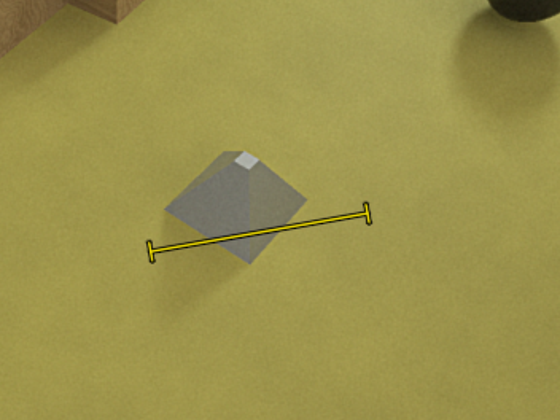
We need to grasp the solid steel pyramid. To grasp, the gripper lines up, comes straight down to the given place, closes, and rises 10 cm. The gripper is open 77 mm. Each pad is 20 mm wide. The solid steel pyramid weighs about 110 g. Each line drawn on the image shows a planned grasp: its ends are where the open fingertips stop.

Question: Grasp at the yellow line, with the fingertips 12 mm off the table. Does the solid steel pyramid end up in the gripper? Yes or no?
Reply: No
